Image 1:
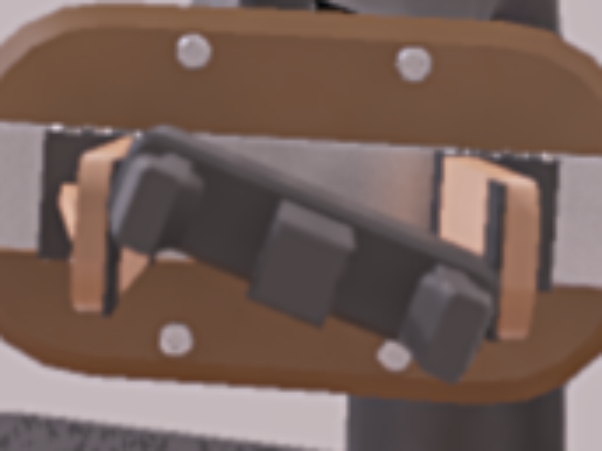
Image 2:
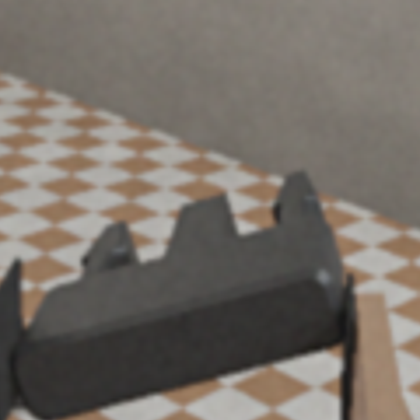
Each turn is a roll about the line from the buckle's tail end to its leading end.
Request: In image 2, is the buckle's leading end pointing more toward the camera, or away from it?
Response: Away

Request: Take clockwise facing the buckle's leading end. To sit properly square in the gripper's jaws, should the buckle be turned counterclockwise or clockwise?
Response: Counterclockwise

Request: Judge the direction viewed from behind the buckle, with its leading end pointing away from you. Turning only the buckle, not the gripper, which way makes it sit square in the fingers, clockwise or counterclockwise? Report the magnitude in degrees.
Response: Clockwise, 19°
